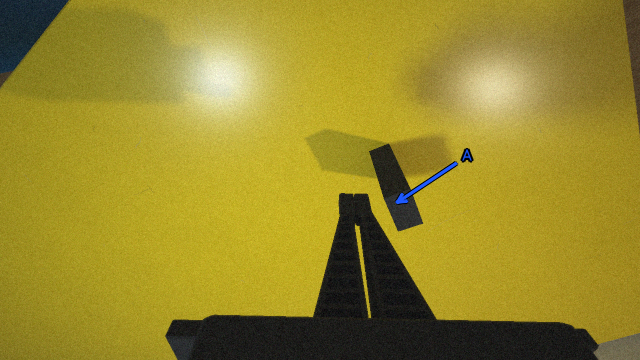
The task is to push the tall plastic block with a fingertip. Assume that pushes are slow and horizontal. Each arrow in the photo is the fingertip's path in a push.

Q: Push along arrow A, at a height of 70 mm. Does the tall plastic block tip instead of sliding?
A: Yes
